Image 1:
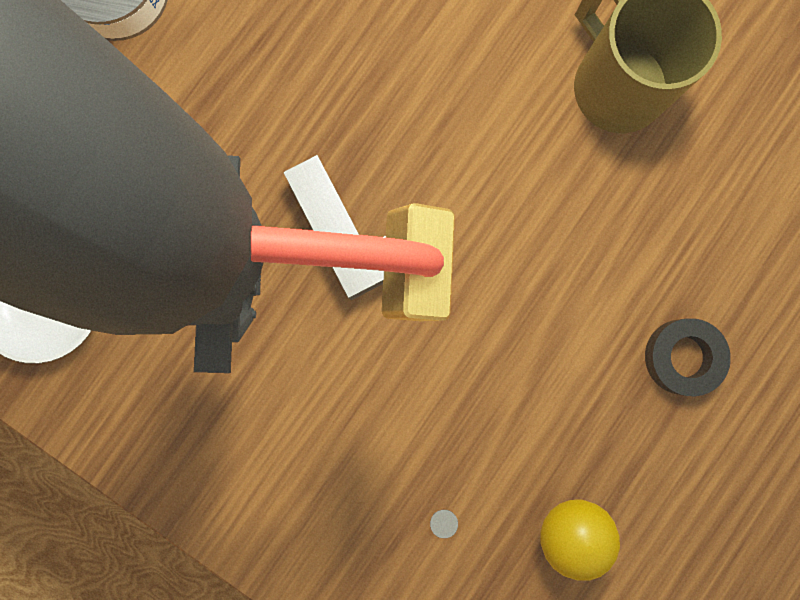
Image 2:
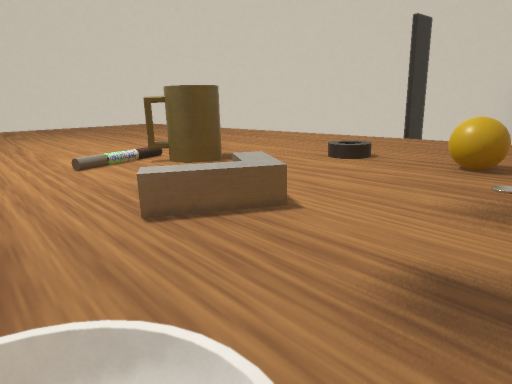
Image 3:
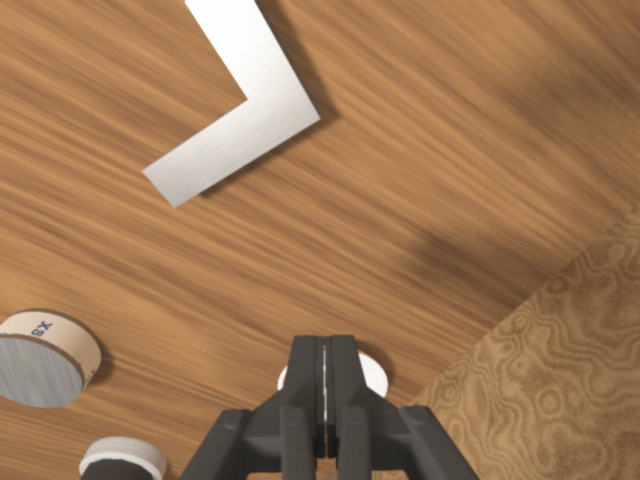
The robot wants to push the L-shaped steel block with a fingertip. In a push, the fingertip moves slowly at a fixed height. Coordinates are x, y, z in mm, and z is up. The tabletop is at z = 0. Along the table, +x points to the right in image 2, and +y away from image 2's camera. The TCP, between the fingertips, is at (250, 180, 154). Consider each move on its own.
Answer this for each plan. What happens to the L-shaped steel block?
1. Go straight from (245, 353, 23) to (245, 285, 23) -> It slides, and turns clockwise by about 10° (seen from above).
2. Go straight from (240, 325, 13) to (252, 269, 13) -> It slides, and turns clockwise by about 25° (seen from above).
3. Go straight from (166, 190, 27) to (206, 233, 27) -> It slides, and turns clockwise by about 25° (seen from above).
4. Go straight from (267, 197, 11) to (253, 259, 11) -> It slides, and turns counterclockwise by about 40° (seen from above).
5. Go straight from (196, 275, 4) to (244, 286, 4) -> It slides, and turns clockwise by about 35° (seen from above).
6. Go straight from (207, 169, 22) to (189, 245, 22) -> It slides, and turns clockwise by about 35° (seen from above).
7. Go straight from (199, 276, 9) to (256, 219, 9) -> It slides, and turns clockwise by about 30° (seen from above).
